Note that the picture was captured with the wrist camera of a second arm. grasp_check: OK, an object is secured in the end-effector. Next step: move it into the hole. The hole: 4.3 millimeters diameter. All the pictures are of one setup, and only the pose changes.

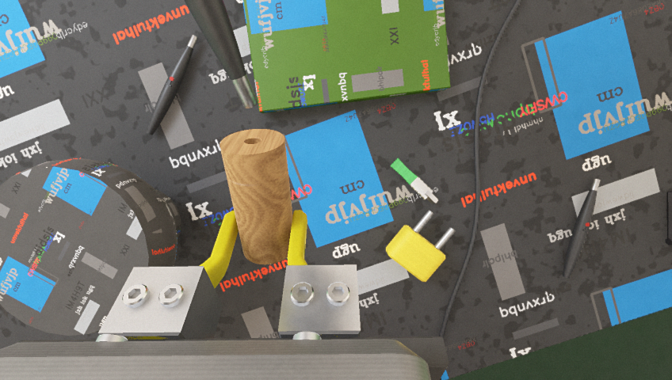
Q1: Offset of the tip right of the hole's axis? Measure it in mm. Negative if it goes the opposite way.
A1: 1.0
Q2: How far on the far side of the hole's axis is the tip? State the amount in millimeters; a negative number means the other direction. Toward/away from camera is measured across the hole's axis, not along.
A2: -0.5
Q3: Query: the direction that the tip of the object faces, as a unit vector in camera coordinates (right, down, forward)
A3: [0.25, 0.75, 0.61]

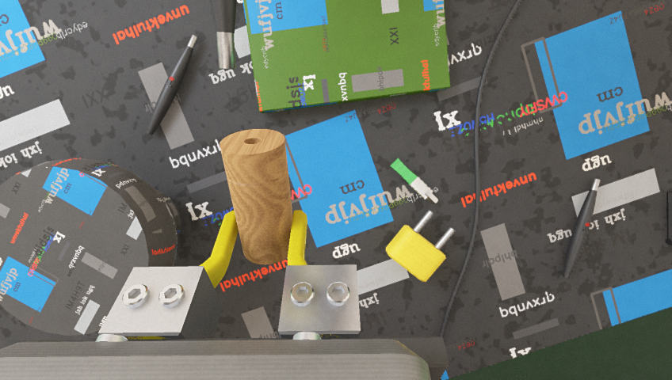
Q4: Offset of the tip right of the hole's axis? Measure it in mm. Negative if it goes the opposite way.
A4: -3.1
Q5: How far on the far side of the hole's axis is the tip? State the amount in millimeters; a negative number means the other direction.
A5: -1.1
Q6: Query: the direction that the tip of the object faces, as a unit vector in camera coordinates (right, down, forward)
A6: [-0.07, 0.92, 0.38]

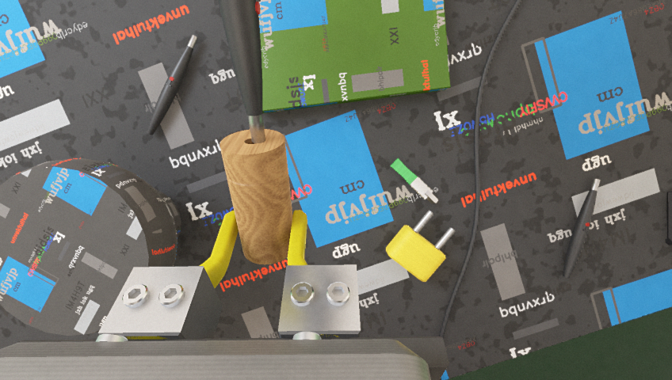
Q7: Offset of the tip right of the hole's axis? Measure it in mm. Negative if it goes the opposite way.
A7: 1.6
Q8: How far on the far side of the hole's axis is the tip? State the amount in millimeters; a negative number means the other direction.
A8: -0.9
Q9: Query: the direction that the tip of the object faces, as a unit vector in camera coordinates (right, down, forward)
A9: [0.01, 0.85, 0.53]

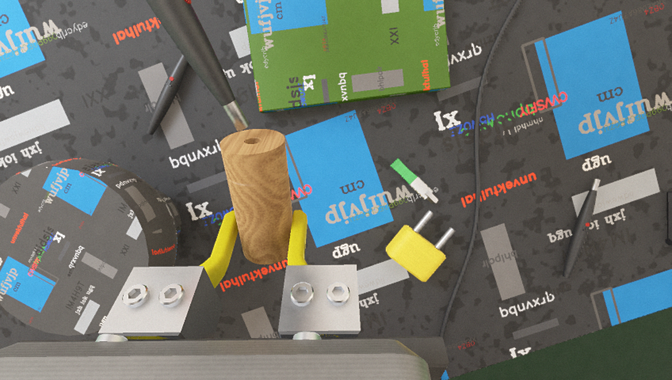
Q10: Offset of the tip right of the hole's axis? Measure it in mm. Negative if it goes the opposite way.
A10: -1.9
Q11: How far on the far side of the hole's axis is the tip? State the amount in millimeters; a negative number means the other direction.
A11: 3.1
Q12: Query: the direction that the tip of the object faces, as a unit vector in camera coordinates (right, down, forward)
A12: [0.37, 0.77, 0.52]

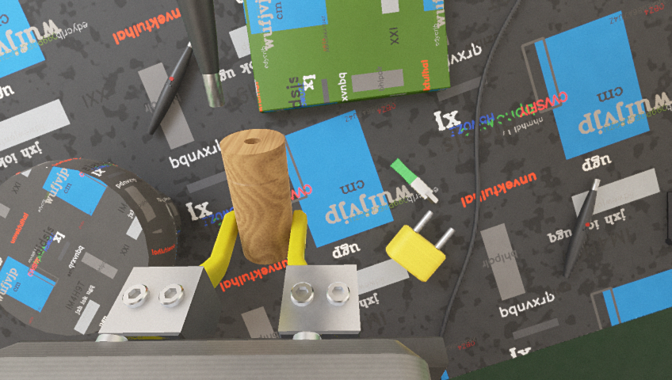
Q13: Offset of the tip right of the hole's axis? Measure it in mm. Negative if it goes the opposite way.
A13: -7.0
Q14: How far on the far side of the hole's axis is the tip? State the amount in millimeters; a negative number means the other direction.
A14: -1.7
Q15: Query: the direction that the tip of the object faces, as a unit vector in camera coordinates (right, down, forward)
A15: [0.01, 0.85, 0.53]

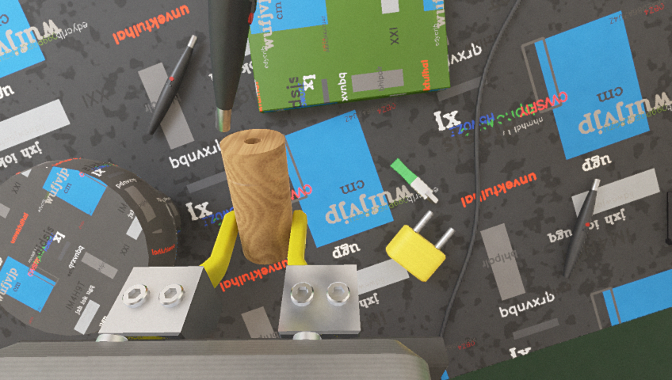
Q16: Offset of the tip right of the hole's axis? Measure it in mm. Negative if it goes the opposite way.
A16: -6.9
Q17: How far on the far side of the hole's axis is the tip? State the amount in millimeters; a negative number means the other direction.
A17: 3.1
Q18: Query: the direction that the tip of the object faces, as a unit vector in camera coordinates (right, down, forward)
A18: [-0.31, 0.59, 0.75]

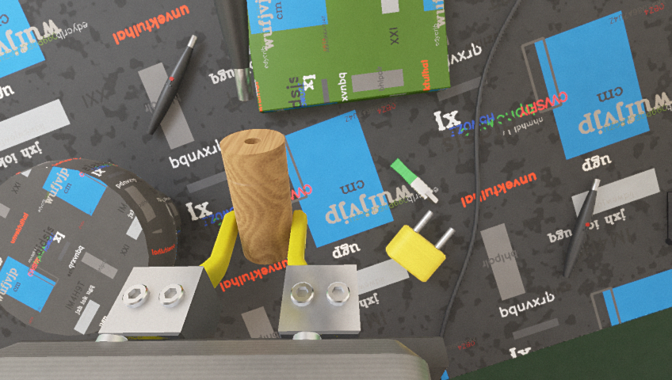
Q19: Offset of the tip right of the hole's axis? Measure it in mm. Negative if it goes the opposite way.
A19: 0.0
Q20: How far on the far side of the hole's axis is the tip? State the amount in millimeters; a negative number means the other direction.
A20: 0.0
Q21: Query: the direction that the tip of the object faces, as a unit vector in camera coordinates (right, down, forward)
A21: [0.01, 0.85, 0.53]

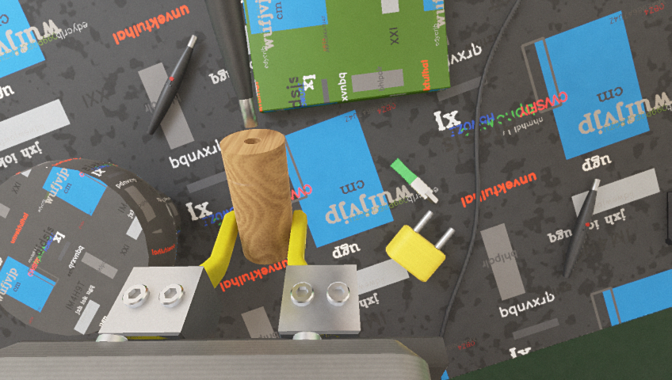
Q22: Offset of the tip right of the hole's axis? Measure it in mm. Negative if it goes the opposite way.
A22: 0.3
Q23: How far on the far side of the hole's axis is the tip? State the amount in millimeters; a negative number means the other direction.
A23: 3.0
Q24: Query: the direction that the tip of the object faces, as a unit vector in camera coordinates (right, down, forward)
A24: [0.10, 0.88, 0.47]
